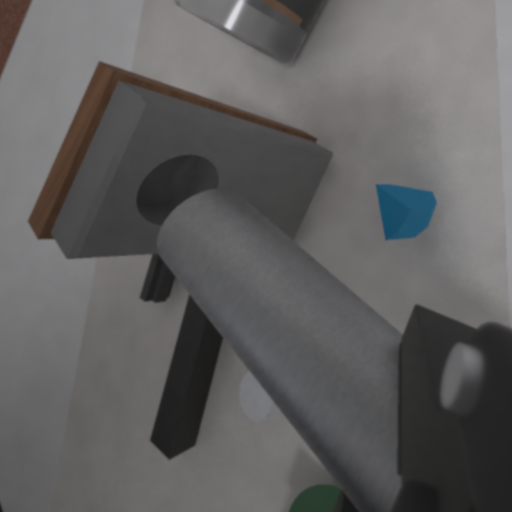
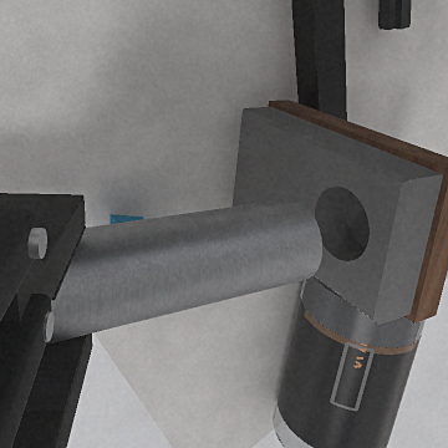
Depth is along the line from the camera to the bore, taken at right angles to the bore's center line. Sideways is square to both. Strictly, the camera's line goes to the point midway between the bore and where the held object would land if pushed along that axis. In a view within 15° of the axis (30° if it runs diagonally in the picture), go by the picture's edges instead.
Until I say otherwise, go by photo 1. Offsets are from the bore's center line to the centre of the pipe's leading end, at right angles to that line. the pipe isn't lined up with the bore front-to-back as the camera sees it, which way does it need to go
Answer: back, away from the camera

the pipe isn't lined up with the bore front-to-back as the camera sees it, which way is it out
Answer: forward, toward the camera

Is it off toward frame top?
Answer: No

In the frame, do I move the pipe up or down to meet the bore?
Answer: up

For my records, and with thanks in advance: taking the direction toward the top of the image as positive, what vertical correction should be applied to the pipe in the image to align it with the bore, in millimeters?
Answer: +3 mm

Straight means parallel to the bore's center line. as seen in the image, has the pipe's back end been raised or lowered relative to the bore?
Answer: it's been lowered.

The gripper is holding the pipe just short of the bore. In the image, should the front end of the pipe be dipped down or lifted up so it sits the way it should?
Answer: down

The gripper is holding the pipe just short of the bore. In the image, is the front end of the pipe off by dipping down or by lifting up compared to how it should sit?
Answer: up
